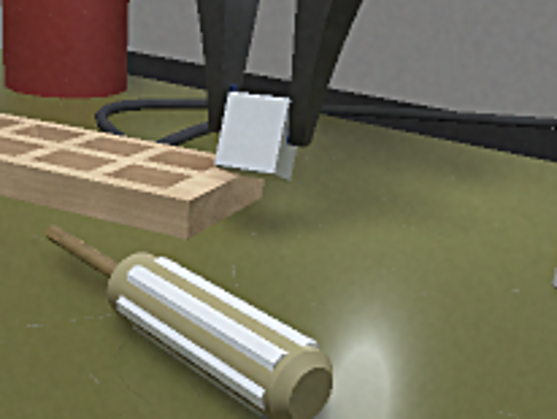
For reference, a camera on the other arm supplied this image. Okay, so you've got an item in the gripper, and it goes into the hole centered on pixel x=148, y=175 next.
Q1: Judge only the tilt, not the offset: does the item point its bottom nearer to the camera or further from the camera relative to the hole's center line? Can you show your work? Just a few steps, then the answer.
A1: If it were straight, the item would be seen about 74° from end-on
It's seen about 95° from end-on
Its upper end leans 95 - 74 = 21° further from the camera, so its bottom points nearer to the camera
So: Nearer
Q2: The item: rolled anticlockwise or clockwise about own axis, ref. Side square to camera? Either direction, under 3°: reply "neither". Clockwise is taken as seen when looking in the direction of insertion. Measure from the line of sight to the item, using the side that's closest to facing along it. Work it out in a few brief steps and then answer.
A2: Across its bottom, its midline runs from (225, 170) to (279, 179)
Square to the camera, that would run from (223, 169) to (281, 180)
So it's rolled about 23° clockwise
So: Clockwise
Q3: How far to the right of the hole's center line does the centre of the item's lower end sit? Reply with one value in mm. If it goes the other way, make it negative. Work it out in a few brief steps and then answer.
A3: Bottom at (252, 175), hole at (148, 175)
Gap along the axis ≈ 8.1 mm
Pushed straight in, it lands at (250, 196)
Its miss has a component of 102.5 px to the right
Scale that way ≈ 2.69 px/mm
Offset = 102.5 / 2.69 = 38.1 mm
So: 38.1
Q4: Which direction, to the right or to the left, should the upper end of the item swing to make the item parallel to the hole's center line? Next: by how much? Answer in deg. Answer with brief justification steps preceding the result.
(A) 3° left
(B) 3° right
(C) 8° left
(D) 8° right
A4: Bottom at (252, 175)
20 mm back along its center line: (263, 120)
If it were straight, that would be at (256, 119)
The difference has a component of 8.2 px to the right
At about 2.83 px/mm, that's 8.2 / 2.83 = 2.9 mm
Its upper end leans asin(2.9 / 20) = 8° that way, so its bottom points to the left
So: C
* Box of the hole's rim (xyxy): [102, 163, 194, 188]
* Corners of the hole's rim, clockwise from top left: (102, 175), (133, 163), (194, 175), (165, 188)
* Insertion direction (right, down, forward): [-0.05, 0.92, 0.38]
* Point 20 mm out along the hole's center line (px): (150, 123)
